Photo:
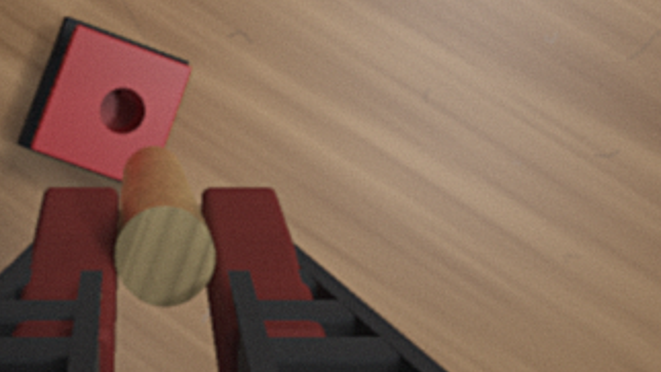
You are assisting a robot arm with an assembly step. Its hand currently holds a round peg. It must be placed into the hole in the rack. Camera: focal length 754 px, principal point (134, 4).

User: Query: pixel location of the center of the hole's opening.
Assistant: (122, 110)

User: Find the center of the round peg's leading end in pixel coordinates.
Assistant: (153, 176)

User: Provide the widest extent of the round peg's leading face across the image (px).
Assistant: 62 px

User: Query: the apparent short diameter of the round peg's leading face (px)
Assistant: 60 px

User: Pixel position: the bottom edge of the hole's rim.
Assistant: (122, 134)

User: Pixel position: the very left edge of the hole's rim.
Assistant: (99, 111)

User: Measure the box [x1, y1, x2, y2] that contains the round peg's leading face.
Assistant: [122, 145, 183, 207]

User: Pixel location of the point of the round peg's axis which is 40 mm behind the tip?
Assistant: (164, 254)

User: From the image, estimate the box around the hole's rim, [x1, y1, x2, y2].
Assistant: [99, 87, 145, 134]

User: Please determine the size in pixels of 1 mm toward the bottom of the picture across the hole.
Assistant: 4.5

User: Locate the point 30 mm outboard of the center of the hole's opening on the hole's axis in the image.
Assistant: (139, 120)

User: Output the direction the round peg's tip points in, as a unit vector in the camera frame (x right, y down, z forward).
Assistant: [0.00, 0.06, 1.00]

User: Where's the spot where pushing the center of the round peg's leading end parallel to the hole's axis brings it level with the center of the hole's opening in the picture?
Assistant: (110, 134)

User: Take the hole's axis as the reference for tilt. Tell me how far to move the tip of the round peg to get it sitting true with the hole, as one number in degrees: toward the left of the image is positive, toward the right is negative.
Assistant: 7°

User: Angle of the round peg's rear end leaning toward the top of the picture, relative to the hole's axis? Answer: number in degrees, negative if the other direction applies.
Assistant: -1

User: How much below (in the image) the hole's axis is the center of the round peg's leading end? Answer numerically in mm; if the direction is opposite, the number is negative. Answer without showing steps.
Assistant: 5.2

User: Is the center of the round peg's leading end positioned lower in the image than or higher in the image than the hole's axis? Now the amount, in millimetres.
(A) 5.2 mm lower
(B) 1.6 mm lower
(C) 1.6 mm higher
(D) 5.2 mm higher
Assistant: A
